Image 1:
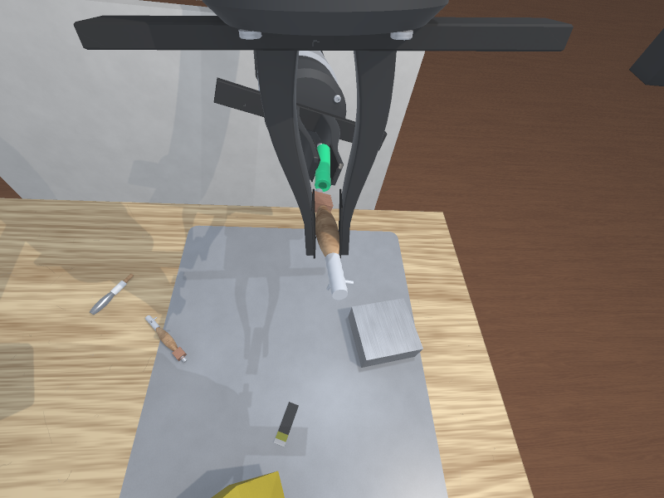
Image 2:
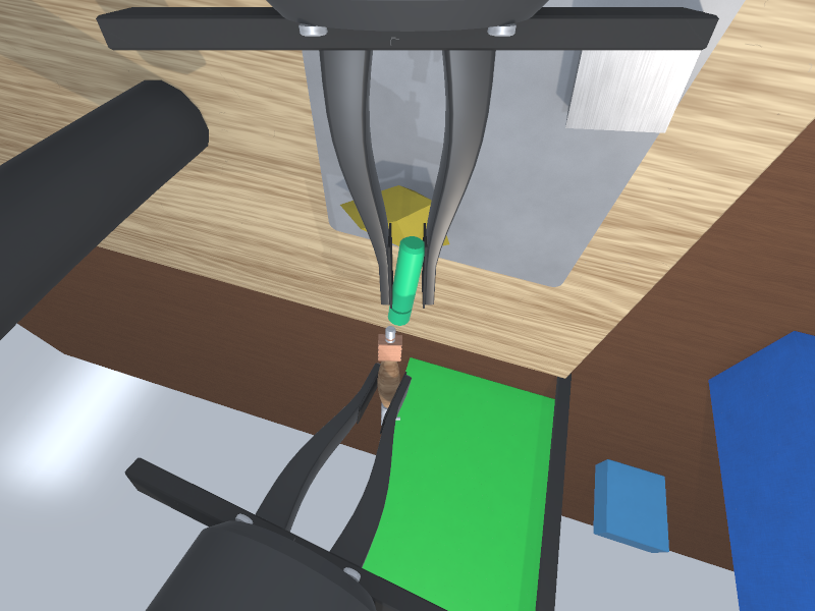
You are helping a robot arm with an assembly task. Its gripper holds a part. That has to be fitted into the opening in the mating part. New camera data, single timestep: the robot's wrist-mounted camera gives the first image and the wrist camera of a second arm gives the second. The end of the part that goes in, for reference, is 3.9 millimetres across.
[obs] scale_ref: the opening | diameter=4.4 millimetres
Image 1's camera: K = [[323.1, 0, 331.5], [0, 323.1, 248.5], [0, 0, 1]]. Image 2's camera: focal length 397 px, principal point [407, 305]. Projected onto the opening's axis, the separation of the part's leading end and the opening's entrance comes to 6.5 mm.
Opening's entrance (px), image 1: [322, 185]
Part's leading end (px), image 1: [318, 191]
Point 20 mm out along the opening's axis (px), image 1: [322, 210]
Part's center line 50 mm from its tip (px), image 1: [332, 258]
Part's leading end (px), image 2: [390, 328]
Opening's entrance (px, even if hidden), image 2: [398, 317]
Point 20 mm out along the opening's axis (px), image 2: [392, 348]
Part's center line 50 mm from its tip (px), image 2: [387, 404]
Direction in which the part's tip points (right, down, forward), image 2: [0.06, -0.75, -0.66]
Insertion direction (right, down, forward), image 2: [0.14, -0.65, -0.75]
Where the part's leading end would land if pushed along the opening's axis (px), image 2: [392, 318]
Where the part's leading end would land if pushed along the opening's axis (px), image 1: [318, 183]
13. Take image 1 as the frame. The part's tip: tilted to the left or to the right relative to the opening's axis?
Left
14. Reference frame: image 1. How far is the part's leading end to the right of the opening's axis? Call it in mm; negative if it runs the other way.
-2.0
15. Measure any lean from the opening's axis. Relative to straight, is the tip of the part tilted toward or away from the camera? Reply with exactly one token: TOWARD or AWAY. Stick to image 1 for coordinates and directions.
AWAY
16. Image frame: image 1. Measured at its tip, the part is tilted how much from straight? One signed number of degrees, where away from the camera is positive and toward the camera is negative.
+5.5°
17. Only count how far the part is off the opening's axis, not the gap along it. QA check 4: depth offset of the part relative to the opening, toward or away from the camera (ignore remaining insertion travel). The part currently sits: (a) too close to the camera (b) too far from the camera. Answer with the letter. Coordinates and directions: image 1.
a
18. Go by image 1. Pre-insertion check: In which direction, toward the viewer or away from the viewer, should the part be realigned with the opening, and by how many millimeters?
Away from the viewer, 1.4 mm
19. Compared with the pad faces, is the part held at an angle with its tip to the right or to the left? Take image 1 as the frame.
Left
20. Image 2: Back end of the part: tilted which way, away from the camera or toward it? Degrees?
Toward the camera, 6.8°
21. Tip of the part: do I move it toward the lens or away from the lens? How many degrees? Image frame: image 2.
Toward the lens, 6.8°
